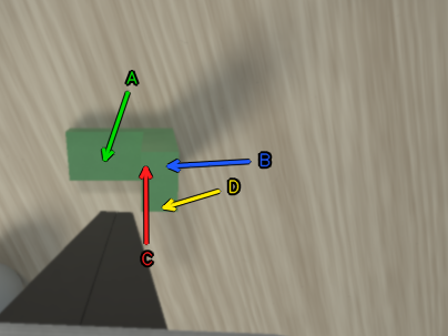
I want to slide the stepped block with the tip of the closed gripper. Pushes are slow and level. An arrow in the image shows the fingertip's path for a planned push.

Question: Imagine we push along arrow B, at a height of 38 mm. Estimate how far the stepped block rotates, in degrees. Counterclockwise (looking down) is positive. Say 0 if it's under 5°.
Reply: 0

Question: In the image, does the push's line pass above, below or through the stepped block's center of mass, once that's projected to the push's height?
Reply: Through it

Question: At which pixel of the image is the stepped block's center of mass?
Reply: (140, 161)

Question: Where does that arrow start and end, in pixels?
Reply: From (248, 161) to (169, 166)
